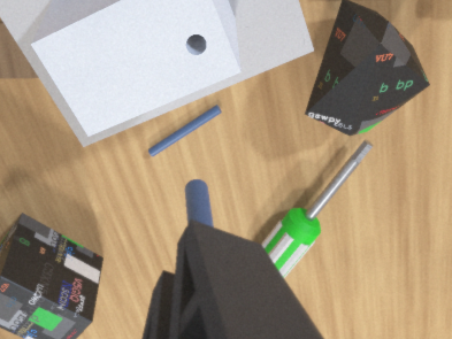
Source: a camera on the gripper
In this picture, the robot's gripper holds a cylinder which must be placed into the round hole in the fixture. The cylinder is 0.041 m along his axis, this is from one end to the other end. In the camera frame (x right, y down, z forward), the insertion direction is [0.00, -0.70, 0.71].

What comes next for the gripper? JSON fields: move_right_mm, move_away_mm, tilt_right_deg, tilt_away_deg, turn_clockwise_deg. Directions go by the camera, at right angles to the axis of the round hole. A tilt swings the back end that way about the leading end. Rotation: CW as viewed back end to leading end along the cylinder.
{"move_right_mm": -0.3, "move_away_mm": -0.7, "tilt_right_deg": -3, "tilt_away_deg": 8, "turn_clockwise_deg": 0}
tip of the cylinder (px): [196, 189]
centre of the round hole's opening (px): [196, 44]
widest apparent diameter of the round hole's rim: 21 px
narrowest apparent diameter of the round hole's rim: 21 px
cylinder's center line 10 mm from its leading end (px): [199, 215]
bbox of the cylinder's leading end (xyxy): [184, 178, 208, 200]
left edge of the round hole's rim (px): [185, 44]
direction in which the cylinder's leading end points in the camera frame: [-0.05, -0.60, 0.80]
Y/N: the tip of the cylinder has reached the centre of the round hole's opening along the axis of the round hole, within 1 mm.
no
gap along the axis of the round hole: 66.4 mm
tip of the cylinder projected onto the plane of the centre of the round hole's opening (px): [197, 47]
